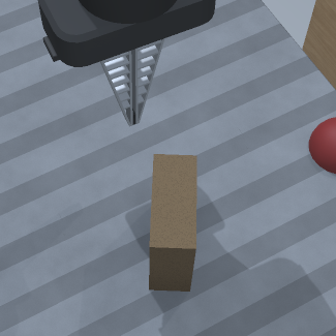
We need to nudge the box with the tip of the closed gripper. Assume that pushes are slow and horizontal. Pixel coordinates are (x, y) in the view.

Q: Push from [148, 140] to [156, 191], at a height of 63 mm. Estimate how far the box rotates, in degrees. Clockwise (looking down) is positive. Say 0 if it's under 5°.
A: -8
